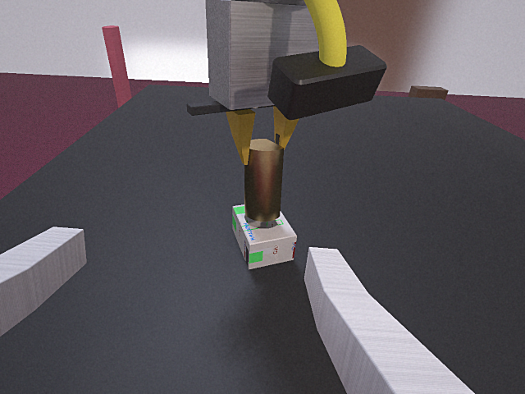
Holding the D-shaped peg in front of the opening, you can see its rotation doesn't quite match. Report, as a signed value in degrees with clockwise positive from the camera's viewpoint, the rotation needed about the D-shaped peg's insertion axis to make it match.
+11 degrees
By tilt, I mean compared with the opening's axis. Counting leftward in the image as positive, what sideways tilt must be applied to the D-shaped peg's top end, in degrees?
-2°
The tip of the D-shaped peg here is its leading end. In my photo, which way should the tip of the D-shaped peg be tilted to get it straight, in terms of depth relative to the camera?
Away from the camera
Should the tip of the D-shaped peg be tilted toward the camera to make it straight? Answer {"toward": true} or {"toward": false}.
{"toward": false}
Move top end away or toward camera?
toward
